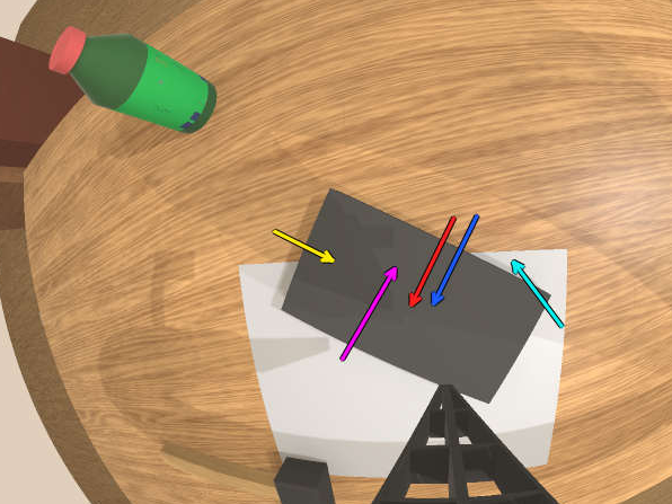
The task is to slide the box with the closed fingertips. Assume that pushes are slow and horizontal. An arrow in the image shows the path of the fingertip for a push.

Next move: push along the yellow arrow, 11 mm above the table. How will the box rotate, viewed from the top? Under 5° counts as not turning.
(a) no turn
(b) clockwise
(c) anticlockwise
a
